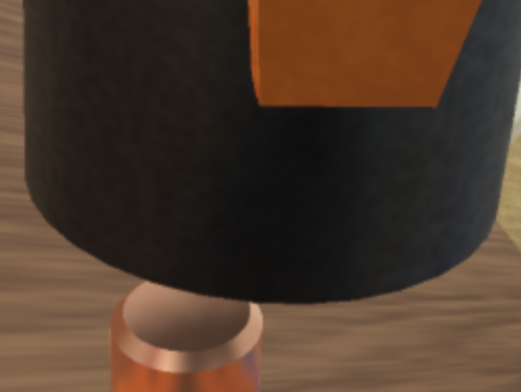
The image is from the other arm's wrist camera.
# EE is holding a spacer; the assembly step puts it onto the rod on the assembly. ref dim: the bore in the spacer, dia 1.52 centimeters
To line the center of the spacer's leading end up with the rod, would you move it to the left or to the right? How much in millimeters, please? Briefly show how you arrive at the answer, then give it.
Leading end at [261, 161], rod at [187, 308]
Gap along the axis ≈ 12.2 mm
Pushed straight on, it lands at [255, 295]
Its miss has a component of 67.5 px to the right
Scale that way ≈ 12.16 px/mm
Offset = 67.5 / 12.16 = 5.6 mm
Answer: Left, 5.6 mm
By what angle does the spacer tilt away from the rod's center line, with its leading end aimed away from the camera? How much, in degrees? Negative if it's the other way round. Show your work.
Leading end at [261, 161]
10 mm back along its center line: [270, 43]
If it were straight, that would be at [266, 42]
The difference has a component of 0.6 px nearer to the camera
At about 4.22 px/mm, that's 0.6 / 4.22 = 0.1 mm
Its back end leans asin(0.1 / 10) = 1° that way, so its leading end points further from the camera
Answer: 1
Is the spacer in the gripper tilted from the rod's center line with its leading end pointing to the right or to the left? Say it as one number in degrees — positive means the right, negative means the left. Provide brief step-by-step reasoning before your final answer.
Leading end at [261, 161]
10 mm back along its center line: [270, 43]
If it were straight, that would be at [266, 42]
The difference has a component of 4.3 px to the right
At about 13.15 px/mm, that's 4.3 / 13.15 = 0.3 mm
Its back end leans asin(0.3 / 10) = 2° that way, so its leading end points to the left
Answer: -2
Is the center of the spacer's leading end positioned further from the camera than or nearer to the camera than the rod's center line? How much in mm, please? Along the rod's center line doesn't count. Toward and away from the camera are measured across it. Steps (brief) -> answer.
Leading end at [261, 161], rod at [187, 308]
Gap along the axis ≈ 12.2 mm
Pushed straight on, it lands at [255, 295]
Its miss has a component of 15.2 px further from the camera
Scale that way ≈ 7.53 px/mm
Offset = 15.2 / 7.53 = 2.0 mm
Answer: Further, 2.0 mm
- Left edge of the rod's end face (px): [123, 307]
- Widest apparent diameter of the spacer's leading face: 471 px
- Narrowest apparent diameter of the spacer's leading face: 227 px
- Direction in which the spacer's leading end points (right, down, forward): [-0.07, 0.96, 0.29]
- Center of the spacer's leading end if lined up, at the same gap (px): [189, 171]
